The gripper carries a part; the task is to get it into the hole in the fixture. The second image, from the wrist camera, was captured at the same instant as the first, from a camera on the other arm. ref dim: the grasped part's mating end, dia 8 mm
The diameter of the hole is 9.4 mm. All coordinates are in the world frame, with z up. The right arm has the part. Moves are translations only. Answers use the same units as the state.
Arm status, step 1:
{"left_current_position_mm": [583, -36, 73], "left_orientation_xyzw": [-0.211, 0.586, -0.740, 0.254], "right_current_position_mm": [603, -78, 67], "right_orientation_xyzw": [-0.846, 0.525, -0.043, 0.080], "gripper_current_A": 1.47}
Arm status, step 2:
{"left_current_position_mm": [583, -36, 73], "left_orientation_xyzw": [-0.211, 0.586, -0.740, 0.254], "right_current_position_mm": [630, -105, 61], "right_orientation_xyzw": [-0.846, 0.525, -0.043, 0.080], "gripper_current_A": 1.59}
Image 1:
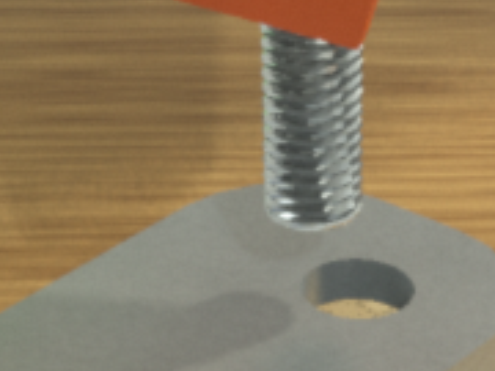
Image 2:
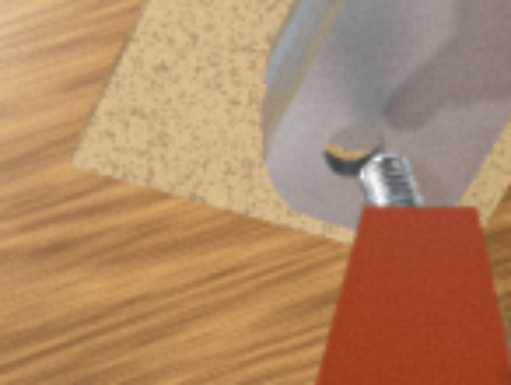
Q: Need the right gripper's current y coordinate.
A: -105 mm
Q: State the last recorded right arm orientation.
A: [-0.846, 0.525, -0.043, 0.080]
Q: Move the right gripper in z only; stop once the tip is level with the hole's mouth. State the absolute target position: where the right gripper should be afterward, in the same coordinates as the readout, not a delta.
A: [630, -105, 53]
